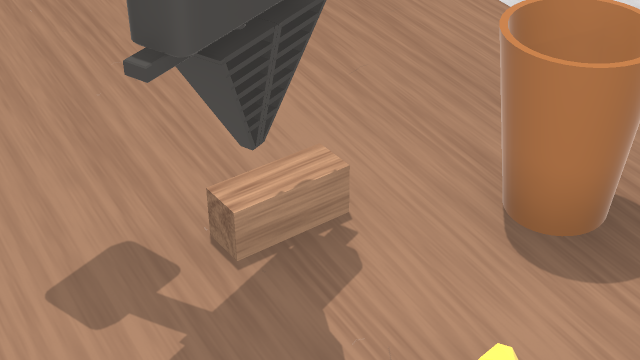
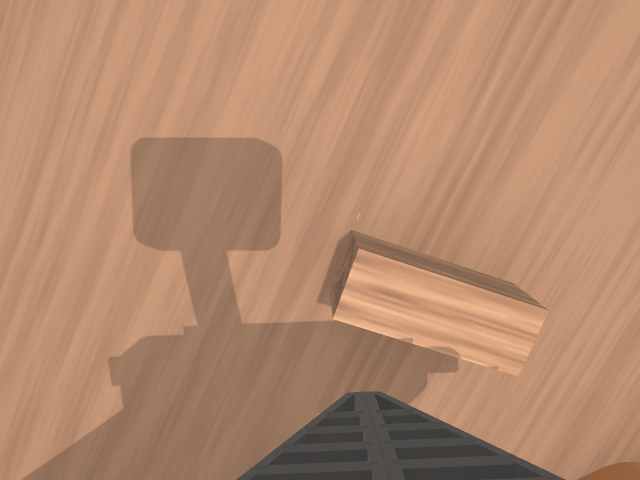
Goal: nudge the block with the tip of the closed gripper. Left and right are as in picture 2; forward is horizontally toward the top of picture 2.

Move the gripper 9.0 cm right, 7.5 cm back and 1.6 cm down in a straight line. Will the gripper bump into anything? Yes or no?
Yes
